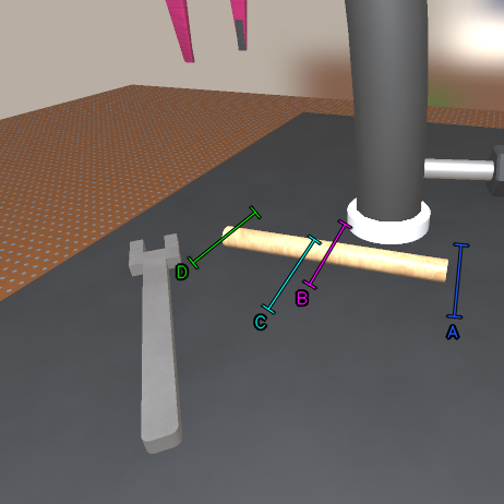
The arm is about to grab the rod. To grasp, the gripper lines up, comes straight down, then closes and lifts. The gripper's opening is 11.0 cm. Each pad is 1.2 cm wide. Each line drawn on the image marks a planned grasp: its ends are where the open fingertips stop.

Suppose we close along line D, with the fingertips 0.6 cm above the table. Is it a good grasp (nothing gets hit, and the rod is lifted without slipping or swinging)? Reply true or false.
false
